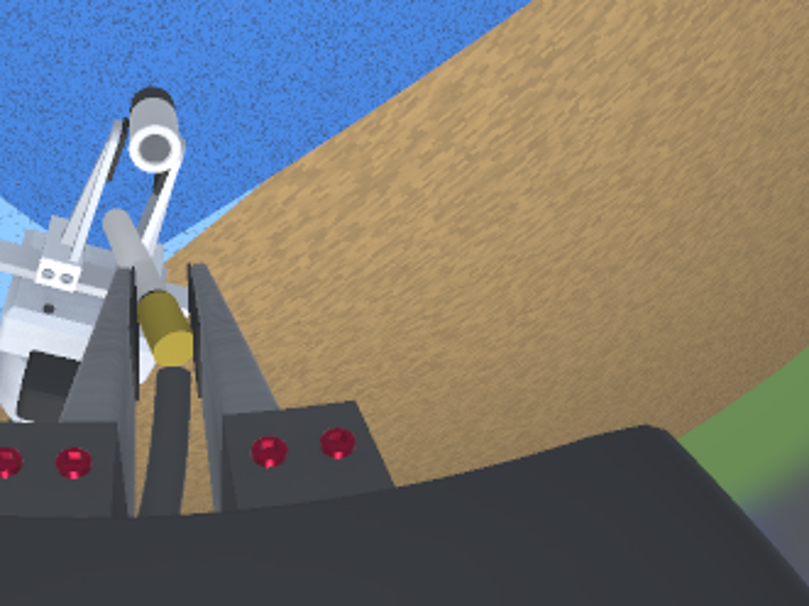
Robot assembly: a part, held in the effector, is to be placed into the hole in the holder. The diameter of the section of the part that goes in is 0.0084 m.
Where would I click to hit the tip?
(115, 220)
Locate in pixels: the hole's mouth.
(155, 149)
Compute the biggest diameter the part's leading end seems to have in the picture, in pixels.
26 px
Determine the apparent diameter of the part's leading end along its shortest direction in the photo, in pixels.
22 px
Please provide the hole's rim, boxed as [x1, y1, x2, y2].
[139, 135, 170, 163]
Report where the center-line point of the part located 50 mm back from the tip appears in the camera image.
(164, 325)
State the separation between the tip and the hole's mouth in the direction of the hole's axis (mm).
25.7 mm
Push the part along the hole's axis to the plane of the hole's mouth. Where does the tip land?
(118, 180)
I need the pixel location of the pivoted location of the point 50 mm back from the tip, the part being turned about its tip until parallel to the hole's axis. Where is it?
(108, 332)
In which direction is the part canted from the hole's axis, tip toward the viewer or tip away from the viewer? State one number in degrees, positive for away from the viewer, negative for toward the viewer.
1
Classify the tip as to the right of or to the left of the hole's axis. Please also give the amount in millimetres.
left, 12.1 mm
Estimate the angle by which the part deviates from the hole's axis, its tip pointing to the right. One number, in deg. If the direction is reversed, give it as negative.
-14
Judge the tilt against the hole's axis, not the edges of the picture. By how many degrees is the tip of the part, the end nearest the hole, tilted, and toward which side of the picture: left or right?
14° to the left
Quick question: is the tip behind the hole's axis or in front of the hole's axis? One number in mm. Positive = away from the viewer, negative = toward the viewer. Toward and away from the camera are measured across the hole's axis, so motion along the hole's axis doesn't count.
11.3
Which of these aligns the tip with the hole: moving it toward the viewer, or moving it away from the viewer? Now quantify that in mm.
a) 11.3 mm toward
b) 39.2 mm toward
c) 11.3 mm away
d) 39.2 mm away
a
